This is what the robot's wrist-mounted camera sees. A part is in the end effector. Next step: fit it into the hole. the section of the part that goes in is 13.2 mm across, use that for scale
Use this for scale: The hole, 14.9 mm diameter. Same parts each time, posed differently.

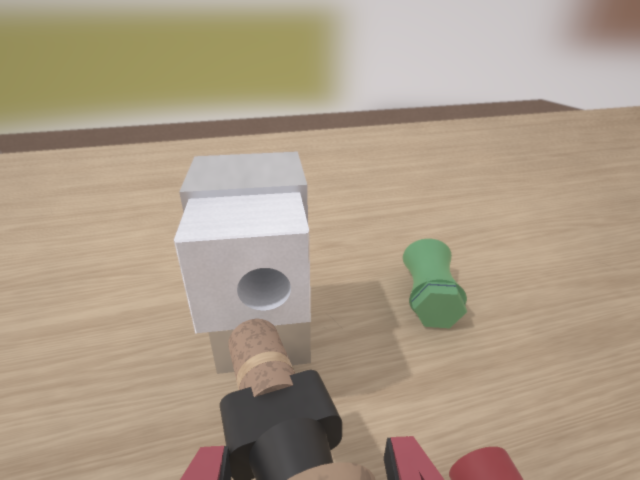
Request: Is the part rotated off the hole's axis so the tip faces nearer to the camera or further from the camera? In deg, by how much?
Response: Further, 6.4 deg
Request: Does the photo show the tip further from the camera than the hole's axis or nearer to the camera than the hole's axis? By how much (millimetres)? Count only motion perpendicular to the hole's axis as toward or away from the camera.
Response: Further, 9 mm
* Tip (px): (253, 338)
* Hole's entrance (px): (264, 289)
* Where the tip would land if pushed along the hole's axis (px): (253, 315)

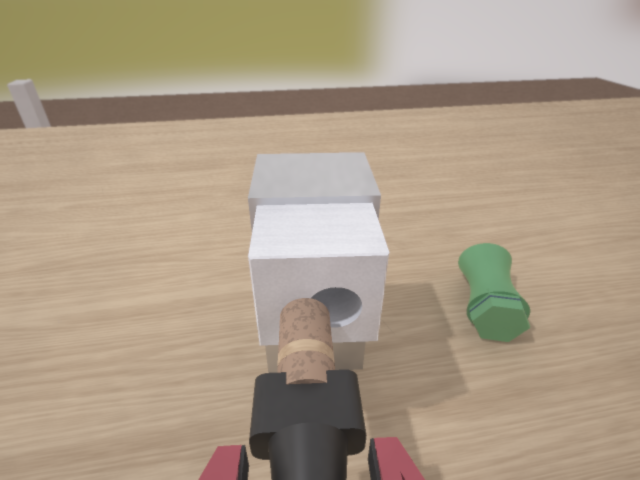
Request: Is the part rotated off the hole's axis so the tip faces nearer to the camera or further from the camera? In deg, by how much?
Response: 0.0 deg
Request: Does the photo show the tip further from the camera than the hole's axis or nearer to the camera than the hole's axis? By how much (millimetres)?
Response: Further, 2 mm
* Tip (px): (304, 315)
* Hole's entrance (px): (334, 308)
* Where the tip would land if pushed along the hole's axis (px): (304, 314)

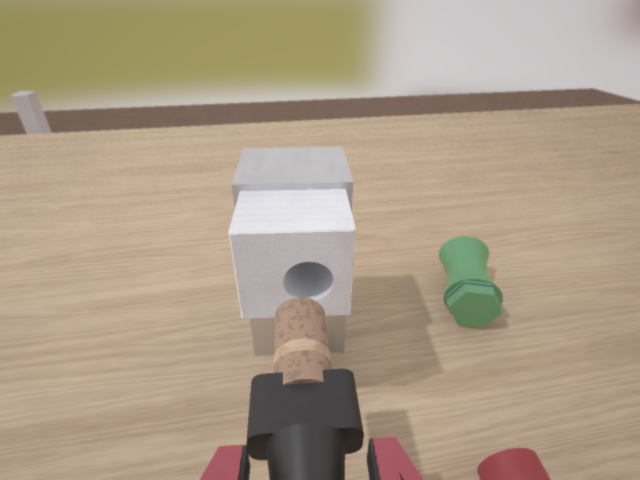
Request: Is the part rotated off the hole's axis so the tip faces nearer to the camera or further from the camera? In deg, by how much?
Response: Nearer, 2.2 deg
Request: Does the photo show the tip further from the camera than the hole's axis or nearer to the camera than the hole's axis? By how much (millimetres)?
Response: Further, 1 mm
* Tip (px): (300, 314)
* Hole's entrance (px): (308, 282)
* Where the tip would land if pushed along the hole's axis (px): (299, 285)

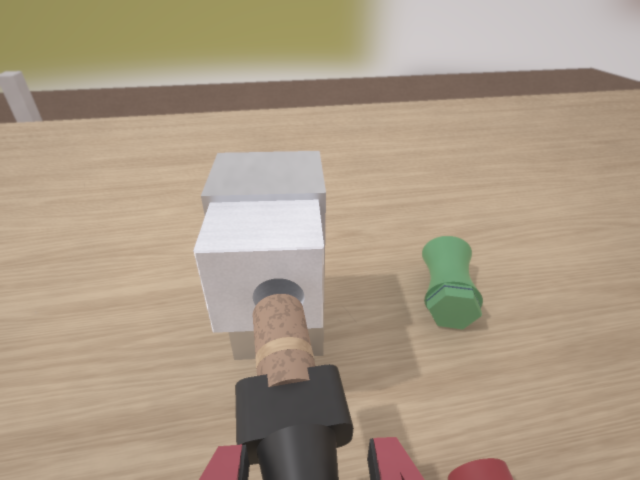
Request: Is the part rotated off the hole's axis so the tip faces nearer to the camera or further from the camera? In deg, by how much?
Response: Nearer, 1.9 deg
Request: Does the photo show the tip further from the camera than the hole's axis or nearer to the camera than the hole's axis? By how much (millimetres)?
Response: Nearer, 4 mm
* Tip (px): (278, 310)
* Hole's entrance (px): (278, 297)
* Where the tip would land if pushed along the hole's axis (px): (278, 287)

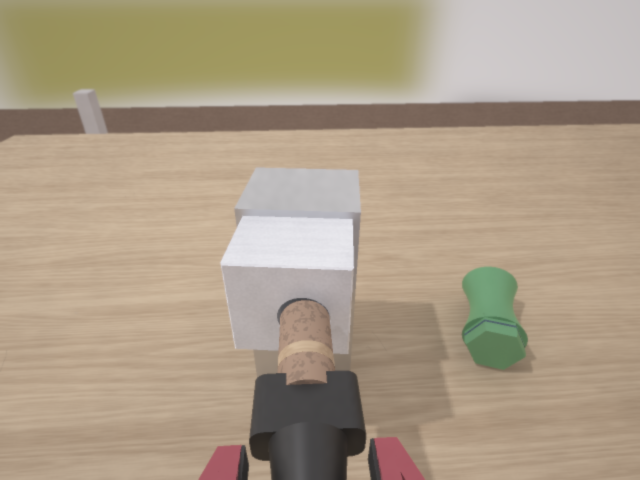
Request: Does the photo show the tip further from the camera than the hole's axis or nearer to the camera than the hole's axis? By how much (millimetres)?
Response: Nearer, 2 mm
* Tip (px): (304, 318)
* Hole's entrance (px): (303, 318)
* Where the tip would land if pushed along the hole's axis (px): (305, 313)

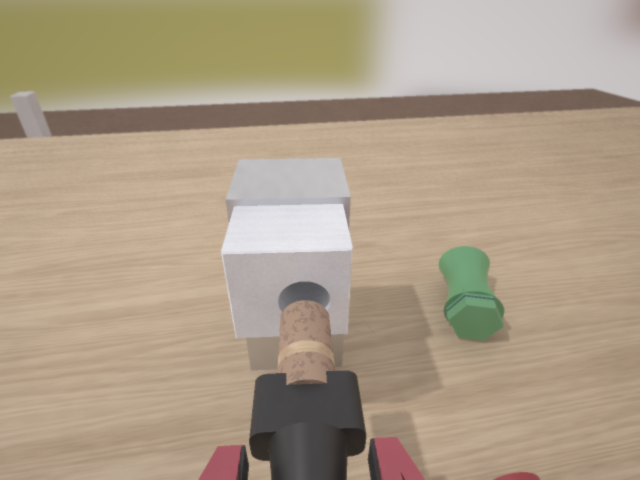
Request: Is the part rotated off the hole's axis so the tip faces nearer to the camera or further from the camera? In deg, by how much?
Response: 0.0 deg
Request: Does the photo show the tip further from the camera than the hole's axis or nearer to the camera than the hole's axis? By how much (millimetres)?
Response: 0 mm
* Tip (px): (304, 318)
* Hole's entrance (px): (304, 301)
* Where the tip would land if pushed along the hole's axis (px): (304, 301)

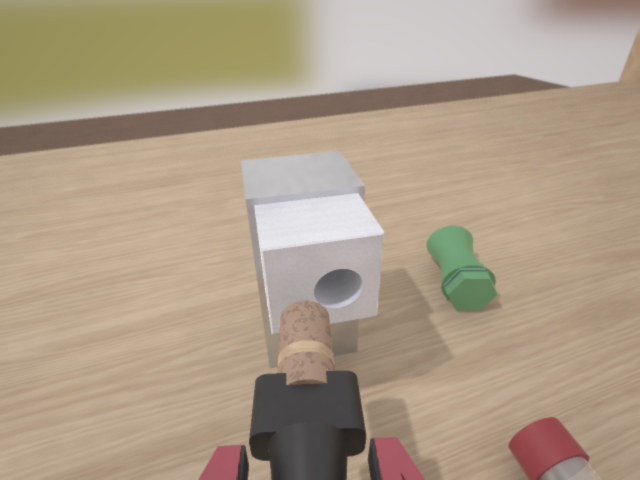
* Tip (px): (304, 318)
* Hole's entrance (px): (338, 289)
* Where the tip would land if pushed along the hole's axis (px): (299, 295)

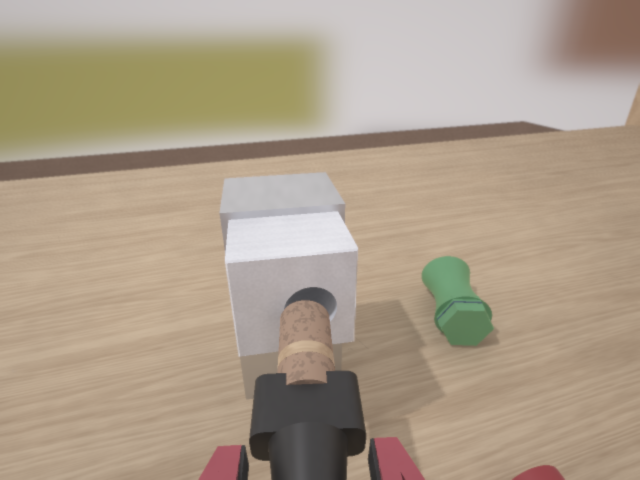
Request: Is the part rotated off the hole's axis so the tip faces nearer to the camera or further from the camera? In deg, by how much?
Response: Nearer, 4.4 deg
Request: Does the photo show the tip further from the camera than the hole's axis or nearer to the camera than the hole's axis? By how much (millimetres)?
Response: 0 mm
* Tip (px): (304, 318)
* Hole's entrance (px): (310, 309)
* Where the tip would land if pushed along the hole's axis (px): (303, 311)
